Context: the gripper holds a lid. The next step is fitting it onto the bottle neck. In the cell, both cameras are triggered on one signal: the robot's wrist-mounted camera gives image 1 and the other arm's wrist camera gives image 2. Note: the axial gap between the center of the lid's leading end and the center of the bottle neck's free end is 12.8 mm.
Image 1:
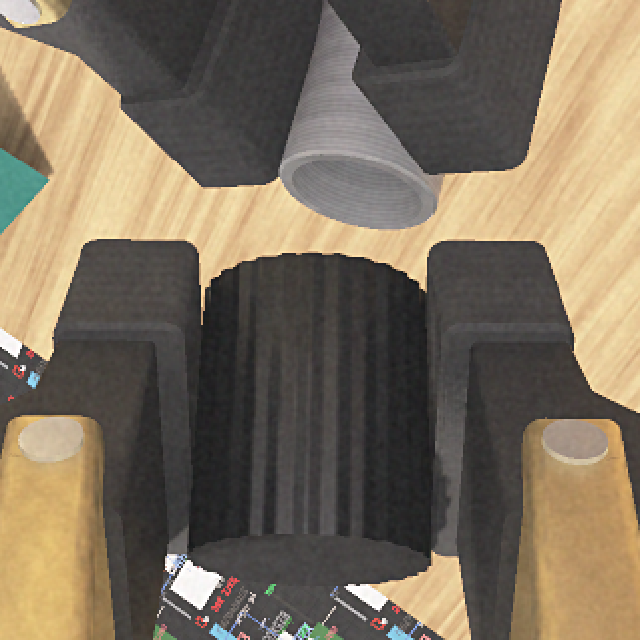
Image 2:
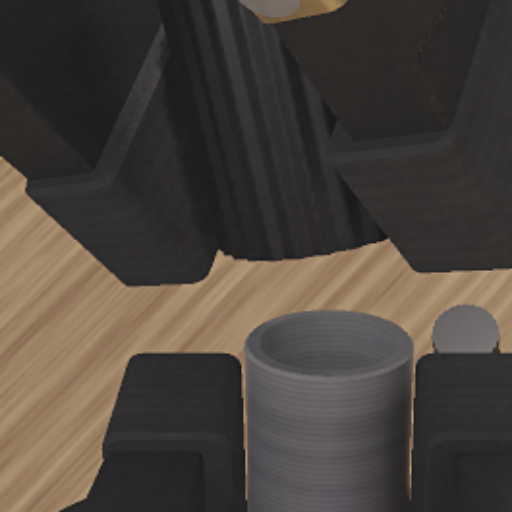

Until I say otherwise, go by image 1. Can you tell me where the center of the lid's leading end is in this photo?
(315, 300)
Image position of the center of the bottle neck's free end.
(356, 193)
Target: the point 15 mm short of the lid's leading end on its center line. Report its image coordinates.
(311, 450)
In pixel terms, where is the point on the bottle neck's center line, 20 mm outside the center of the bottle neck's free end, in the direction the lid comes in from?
(309, 376)
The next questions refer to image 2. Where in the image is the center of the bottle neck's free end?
(328, 341)
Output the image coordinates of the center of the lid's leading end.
(334, 221)
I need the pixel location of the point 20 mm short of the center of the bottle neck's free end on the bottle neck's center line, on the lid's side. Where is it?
(329, 140)
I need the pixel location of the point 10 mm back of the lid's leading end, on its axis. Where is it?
(311, 115)
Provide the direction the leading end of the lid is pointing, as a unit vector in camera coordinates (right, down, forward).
[0.21, 0.92, 0.34]
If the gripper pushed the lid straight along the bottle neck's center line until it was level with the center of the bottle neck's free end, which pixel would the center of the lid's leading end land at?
(333, 347)
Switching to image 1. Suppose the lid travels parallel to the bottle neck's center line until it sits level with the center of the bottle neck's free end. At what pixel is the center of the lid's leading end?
(345, 186)
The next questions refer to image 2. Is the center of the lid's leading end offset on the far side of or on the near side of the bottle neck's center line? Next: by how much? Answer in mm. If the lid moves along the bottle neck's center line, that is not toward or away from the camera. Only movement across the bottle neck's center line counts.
near side, 1.6 mm
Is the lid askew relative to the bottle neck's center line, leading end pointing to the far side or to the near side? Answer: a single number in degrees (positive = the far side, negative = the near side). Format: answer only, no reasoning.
-4.2
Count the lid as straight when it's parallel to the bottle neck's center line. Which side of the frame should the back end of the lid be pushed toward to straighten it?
Right
